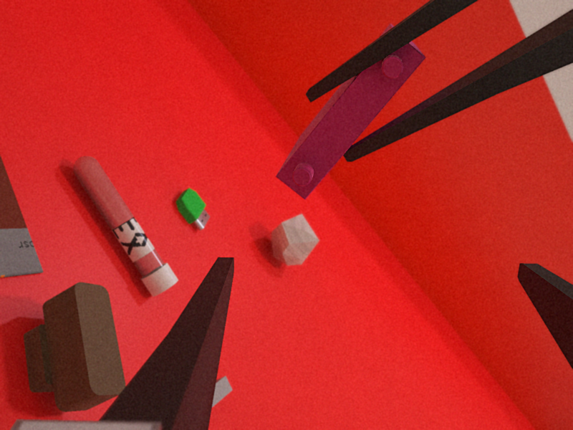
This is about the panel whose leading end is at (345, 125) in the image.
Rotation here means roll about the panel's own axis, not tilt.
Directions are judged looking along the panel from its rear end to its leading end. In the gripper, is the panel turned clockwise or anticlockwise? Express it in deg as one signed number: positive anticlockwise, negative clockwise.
-19
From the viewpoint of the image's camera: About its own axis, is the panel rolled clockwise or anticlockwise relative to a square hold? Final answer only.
Anticlockwise
